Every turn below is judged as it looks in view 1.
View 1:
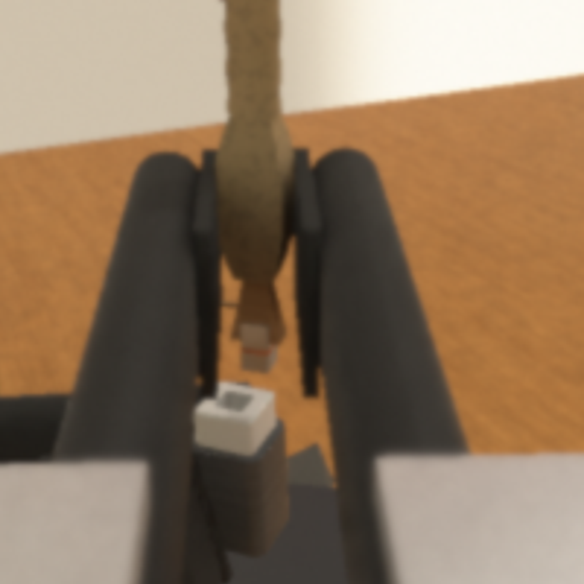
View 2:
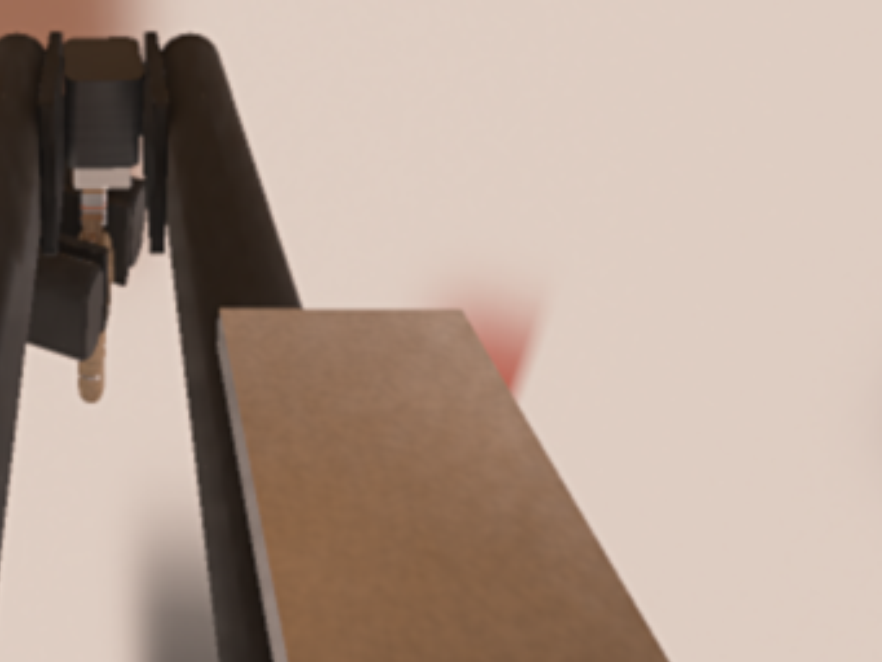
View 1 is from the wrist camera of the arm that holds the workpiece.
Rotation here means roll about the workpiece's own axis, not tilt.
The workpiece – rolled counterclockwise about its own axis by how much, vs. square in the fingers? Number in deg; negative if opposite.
-17.9
